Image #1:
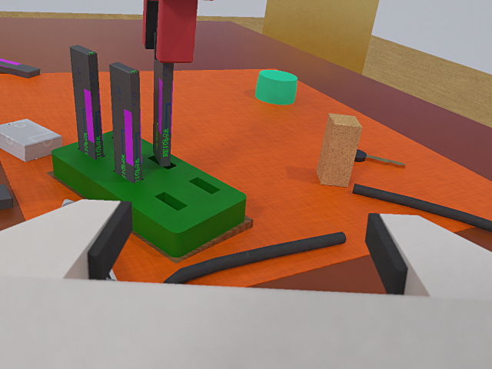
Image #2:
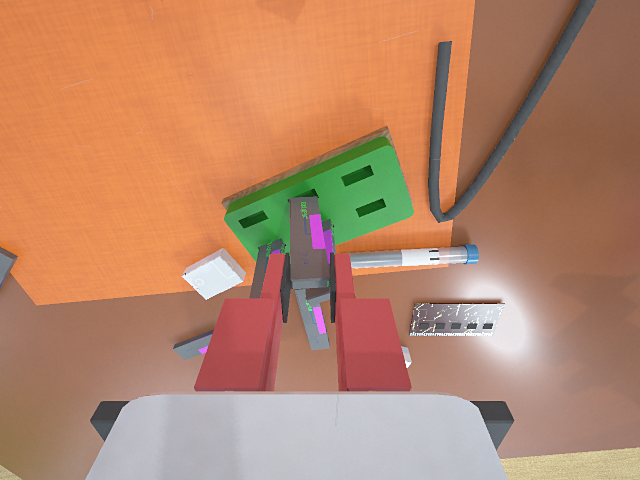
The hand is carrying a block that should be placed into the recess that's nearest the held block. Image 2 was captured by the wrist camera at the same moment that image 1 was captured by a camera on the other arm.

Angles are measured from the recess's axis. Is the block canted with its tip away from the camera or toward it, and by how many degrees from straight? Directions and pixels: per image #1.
Tip away from the camera, 3°
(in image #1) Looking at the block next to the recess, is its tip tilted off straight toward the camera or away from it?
Its tip is tilted off away from the camera.
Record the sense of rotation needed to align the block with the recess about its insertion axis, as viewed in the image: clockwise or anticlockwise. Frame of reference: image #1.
anticlockwise
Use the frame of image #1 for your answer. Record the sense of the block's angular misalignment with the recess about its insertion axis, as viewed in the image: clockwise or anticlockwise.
clockwise
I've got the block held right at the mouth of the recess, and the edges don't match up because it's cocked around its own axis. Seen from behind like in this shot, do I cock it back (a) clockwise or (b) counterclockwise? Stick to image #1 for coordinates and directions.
b
